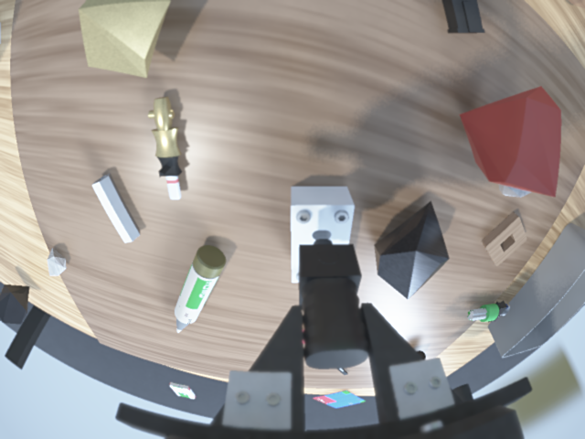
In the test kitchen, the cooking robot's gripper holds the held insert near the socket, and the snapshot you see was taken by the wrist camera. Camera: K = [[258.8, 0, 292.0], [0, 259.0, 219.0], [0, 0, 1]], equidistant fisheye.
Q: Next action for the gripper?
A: It's lined up and straight, so guide it straight in.

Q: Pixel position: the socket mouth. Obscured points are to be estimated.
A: (321, 235)

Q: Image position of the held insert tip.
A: (322, 243)

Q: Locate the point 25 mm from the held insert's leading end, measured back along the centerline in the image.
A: (328, 284)

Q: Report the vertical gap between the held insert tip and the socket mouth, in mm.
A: 6.2

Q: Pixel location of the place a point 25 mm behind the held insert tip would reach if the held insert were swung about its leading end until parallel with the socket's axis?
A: (328, 284)

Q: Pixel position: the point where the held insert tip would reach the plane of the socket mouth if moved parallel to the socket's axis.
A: (321, 235)

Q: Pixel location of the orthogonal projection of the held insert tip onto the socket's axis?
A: (322, 243)

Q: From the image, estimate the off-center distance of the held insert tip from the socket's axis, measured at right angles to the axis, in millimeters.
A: 0.0

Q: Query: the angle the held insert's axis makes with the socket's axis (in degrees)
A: 0
